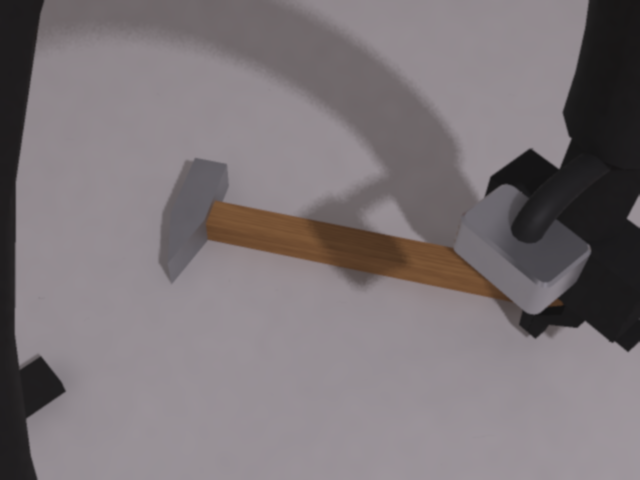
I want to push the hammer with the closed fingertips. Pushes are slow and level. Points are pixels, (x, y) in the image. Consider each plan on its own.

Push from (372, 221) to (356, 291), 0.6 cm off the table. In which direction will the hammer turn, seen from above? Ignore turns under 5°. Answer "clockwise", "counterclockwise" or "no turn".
clockwise

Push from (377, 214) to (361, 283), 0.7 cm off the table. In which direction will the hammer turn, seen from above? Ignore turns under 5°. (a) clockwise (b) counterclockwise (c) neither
a

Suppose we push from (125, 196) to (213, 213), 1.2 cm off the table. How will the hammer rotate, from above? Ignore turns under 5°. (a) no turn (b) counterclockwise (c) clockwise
a

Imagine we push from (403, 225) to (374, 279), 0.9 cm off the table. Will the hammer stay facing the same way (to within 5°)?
No

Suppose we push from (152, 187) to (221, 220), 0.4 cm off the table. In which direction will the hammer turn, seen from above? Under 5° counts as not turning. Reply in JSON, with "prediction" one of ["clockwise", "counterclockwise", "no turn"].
{"prediction": "no turn"}

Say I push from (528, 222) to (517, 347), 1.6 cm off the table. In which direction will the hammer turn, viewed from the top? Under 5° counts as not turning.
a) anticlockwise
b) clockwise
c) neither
b

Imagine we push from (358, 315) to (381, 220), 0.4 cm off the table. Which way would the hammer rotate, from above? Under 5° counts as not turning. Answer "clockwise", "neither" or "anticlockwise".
anticlockwise

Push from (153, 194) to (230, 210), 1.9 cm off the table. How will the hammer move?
It slides along with almost no turn.
